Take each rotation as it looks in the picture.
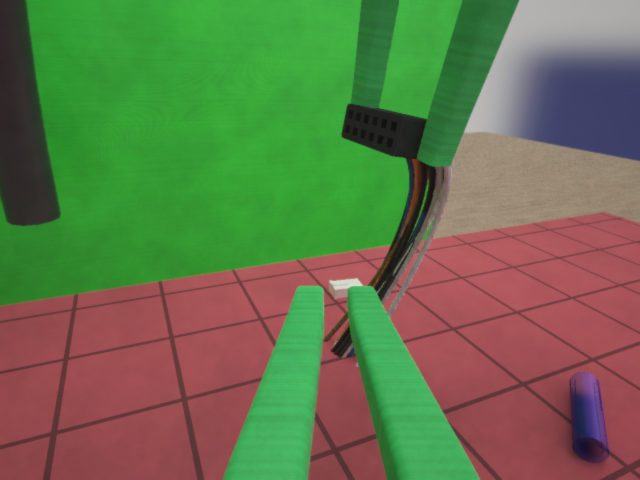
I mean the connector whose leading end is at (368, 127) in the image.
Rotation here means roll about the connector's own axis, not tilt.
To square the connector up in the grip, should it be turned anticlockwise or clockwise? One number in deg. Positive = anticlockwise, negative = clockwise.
-6
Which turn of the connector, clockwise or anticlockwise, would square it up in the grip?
Clockwise
